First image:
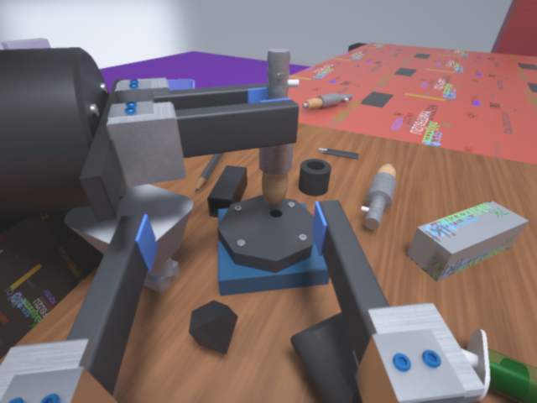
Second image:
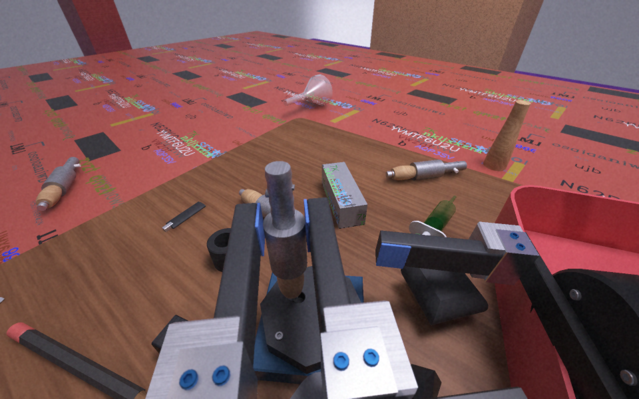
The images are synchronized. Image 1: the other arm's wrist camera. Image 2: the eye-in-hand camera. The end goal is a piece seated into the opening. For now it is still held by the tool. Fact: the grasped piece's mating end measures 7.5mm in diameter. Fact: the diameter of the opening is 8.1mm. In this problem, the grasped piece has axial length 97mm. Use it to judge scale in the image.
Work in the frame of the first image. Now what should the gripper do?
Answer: Shift the piece 0.2 cm right and 0.3 cm towards the camera. Then guide it straight in.
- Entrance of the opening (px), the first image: (276, 213)
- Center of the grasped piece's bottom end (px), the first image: (274, 207)
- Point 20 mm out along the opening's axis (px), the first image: (277, 189)
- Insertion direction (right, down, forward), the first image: [-0.01, 0.81, 0.59]
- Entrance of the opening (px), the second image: (298, 297)
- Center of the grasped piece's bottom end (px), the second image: (292, 295)
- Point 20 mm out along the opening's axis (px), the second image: (297, 278)
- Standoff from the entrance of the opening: 0.3 cm
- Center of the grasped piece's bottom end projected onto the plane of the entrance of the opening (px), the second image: (293, 298)
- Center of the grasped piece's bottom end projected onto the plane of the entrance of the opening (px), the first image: (274, 210)
